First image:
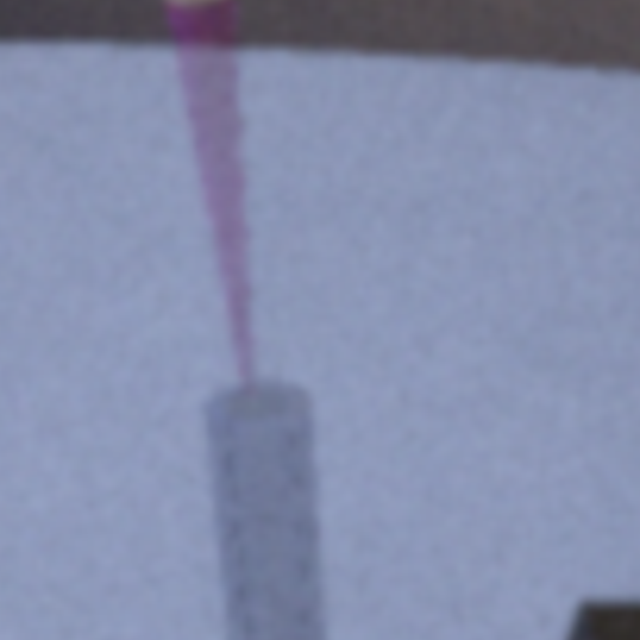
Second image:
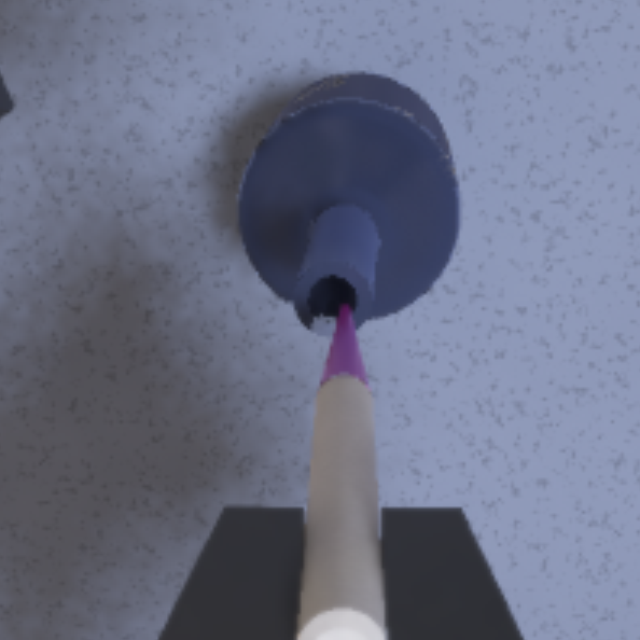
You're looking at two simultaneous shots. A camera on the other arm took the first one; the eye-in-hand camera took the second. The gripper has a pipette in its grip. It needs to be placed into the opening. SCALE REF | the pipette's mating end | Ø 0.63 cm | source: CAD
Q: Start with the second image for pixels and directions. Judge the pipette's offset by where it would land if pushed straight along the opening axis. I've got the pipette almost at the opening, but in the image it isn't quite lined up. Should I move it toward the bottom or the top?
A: top

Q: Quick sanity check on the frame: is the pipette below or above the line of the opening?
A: Below

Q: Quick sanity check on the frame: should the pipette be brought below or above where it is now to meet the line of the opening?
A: Above

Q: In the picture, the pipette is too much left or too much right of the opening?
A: Too much right

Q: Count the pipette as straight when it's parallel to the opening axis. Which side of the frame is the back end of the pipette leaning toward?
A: Right
